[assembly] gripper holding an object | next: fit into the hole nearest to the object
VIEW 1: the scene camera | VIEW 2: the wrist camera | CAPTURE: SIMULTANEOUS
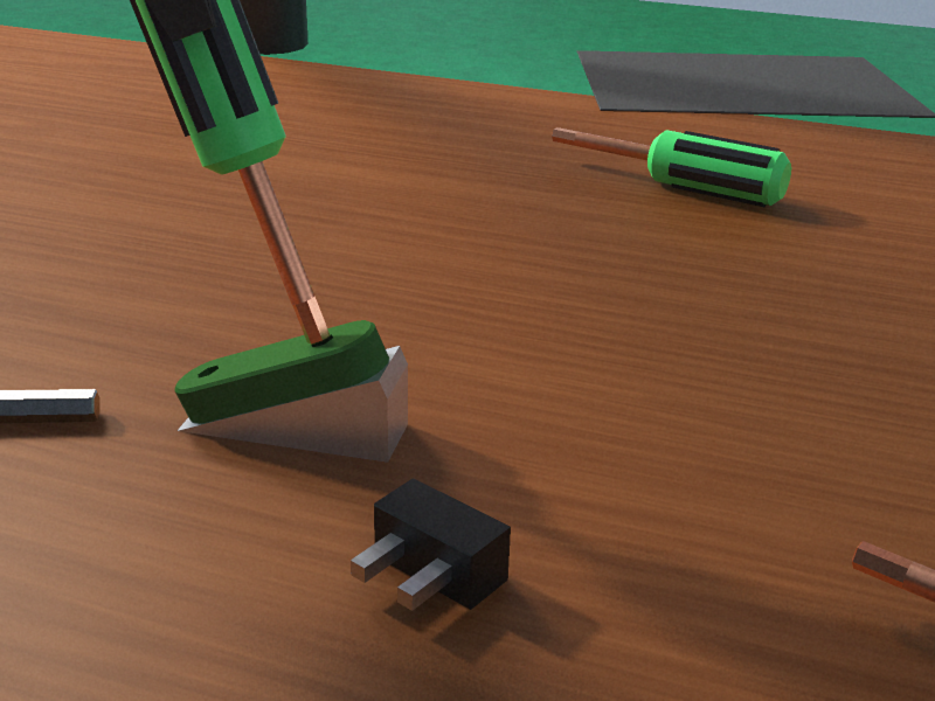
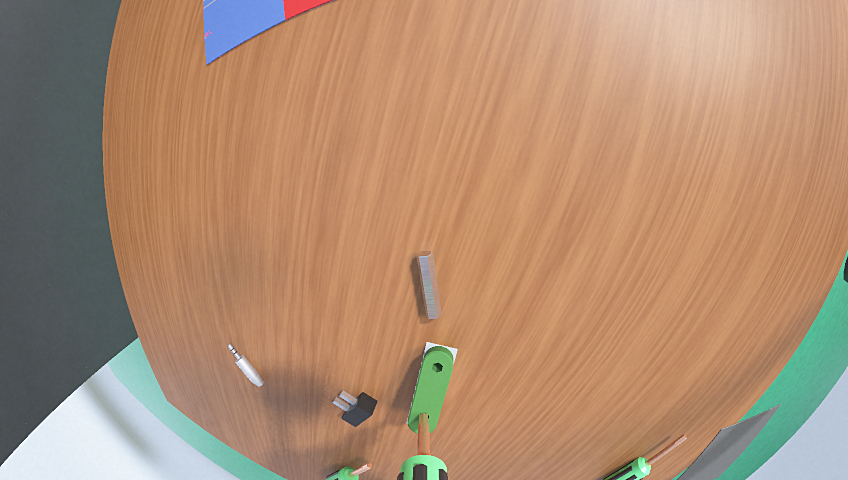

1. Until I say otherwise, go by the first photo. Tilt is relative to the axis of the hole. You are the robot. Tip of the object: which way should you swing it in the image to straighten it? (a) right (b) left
a
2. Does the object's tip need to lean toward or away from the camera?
It needs to lean away from the camera.
